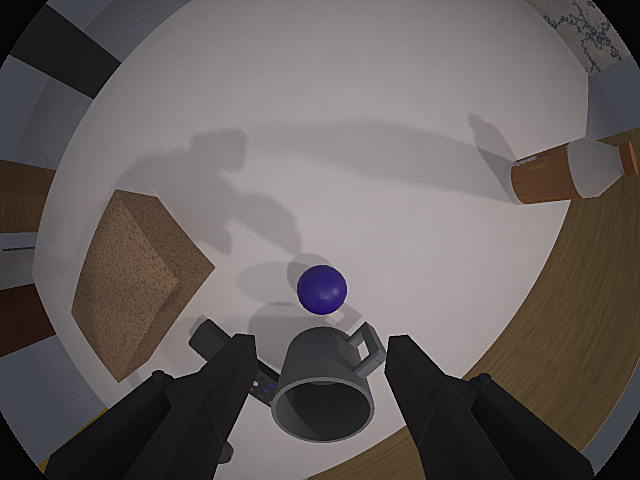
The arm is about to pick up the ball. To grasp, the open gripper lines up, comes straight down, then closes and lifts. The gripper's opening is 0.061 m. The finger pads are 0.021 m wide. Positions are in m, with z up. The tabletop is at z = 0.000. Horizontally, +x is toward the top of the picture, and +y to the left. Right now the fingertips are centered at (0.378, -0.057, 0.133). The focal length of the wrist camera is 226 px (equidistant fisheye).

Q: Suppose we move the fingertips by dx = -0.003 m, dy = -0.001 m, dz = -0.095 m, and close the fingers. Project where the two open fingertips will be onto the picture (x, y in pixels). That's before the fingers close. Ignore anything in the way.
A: (288, 301) and (358, 302)

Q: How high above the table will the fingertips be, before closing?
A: 0.038 m

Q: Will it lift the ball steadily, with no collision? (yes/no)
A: no
